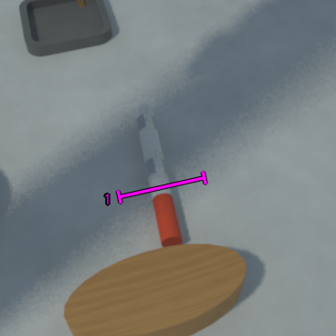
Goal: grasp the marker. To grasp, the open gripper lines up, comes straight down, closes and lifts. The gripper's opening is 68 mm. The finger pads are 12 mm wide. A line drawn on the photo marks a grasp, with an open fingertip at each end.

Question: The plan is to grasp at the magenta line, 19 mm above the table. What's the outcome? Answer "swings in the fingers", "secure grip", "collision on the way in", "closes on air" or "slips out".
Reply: closes on air
